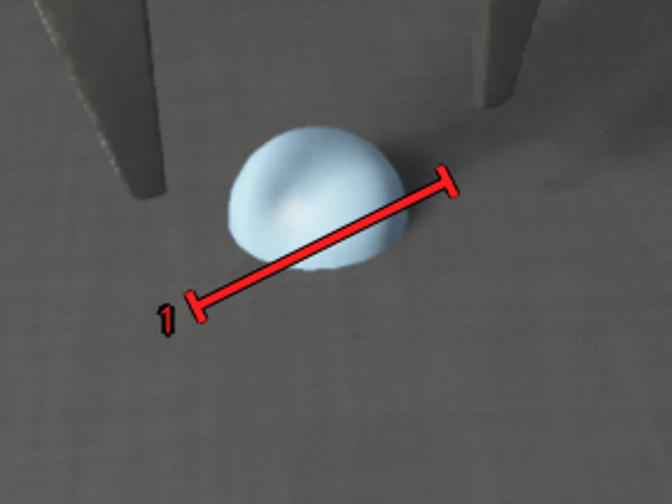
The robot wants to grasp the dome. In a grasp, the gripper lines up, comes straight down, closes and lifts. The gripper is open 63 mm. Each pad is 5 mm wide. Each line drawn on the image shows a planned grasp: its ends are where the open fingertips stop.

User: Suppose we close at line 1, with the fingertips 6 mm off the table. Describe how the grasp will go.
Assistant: A finger catches its edge, and pushes it aside.
